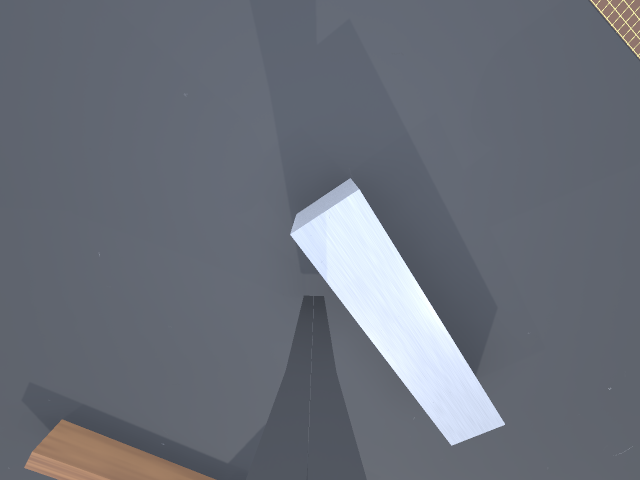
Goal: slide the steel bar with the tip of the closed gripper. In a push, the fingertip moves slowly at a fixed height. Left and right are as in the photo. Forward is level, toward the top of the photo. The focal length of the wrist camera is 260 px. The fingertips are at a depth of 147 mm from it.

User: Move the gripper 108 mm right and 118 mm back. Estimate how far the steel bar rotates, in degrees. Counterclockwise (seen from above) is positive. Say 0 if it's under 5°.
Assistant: 0

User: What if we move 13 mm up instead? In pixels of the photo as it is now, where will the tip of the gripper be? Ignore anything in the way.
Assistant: (312, 322)

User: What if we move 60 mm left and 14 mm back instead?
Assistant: (211, 327)

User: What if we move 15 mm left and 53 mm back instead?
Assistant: (290, 377)

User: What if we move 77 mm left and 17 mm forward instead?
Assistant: (170, 281)
